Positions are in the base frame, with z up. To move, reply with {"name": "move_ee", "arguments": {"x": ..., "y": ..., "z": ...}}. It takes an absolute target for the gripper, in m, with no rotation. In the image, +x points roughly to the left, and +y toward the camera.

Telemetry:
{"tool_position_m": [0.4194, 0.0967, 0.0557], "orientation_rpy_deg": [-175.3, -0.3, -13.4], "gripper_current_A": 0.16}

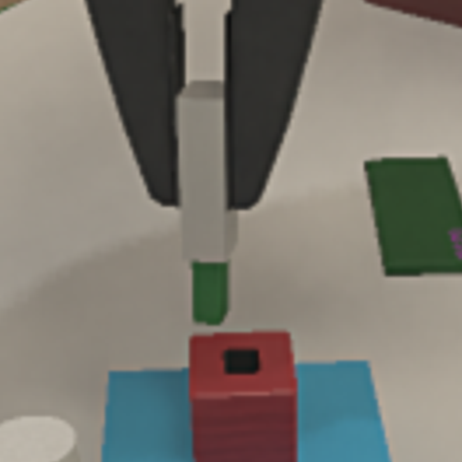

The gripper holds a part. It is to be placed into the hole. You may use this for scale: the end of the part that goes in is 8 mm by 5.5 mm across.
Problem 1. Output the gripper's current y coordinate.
0.0967 m
